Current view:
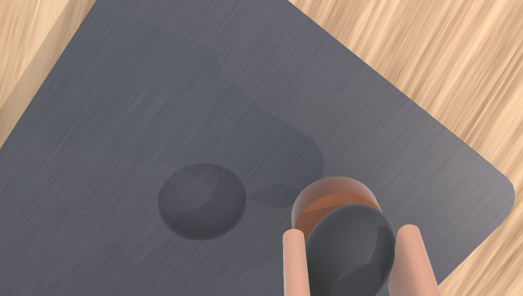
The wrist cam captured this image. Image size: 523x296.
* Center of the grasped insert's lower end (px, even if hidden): (334, 214)
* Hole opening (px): (202, 203)
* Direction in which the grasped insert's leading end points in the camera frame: [0.00, -0.35, 0.94]
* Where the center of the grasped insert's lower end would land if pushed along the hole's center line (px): (323, 193)
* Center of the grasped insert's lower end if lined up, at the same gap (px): (204, 225)
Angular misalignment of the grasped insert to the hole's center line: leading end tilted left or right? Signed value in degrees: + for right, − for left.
7
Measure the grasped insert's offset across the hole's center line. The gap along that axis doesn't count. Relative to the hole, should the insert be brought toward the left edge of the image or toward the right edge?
It should be brought toward the left edge.
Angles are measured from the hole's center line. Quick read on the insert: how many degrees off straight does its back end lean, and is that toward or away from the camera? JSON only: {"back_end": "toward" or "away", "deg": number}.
{"back_end": "toward", "deg": 7}
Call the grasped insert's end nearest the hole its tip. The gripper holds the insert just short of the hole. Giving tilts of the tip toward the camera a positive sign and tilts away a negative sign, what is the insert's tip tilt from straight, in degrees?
-7°
